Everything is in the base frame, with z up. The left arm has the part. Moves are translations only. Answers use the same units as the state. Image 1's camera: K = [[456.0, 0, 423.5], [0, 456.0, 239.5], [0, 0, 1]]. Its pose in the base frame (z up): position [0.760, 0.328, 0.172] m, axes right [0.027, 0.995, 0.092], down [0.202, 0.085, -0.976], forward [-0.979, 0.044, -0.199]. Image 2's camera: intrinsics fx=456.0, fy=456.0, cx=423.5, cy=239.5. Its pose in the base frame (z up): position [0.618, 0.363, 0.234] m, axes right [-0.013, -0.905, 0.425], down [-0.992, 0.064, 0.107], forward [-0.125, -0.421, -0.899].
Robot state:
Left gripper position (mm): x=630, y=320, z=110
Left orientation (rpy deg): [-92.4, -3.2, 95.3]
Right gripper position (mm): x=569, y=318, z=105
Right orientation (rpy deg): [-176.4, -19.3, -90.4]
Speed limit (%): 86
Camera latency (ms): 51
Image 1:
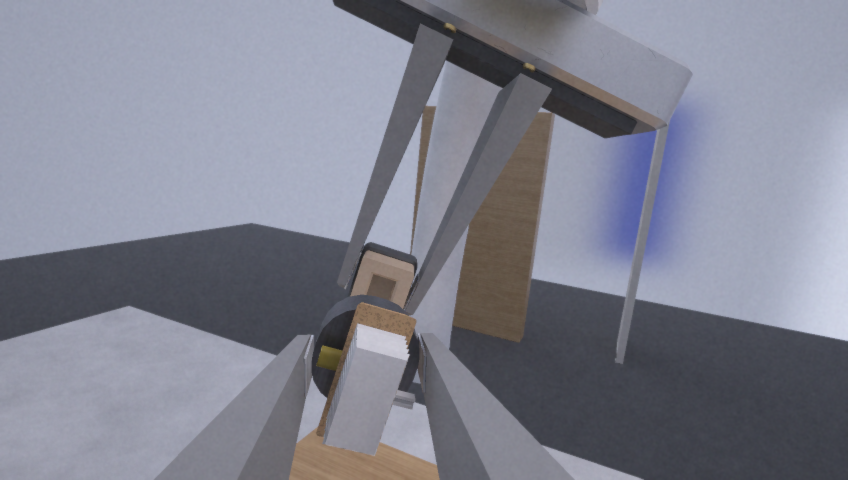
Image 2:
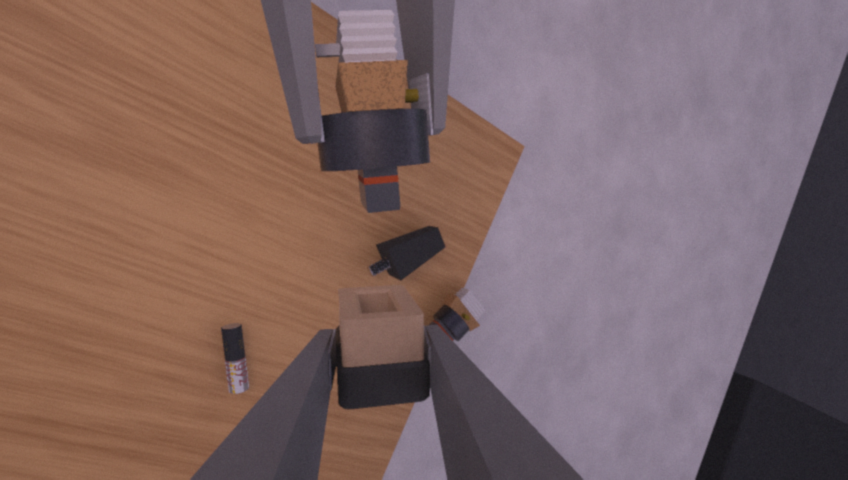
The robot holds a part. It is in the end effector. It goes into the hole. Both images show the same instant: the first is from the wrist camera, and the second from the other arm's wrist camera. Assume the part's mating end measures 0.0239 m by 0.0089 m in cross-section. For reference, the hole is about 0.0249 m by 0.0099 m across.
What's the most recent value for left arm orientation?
[-92.4, -3.2, 95.3]
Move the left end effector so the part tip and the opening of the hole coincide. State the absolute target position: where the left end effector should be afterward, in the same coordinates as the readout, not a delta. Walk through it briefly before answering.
Now at x=630, y=320, z=110
Move by x=-28, y=1, z=-2
x: 630 - 28 = 602
y: 320 + 1 = 321
z: 110 - 2 = 108
Answer: x=602, y=321, z=108
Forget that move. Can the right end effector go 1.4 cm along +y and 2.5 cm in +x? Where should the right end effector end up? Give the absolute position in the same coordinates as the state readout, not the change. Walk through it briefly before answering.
Now at x=569, y=318, z=105
Move by x=25, y=14, z=0
x: 569 + 25 = 594
y: 318 + 14 = 332
z: 105 + 0 = 105
Answer: x=594, y=332, z=105
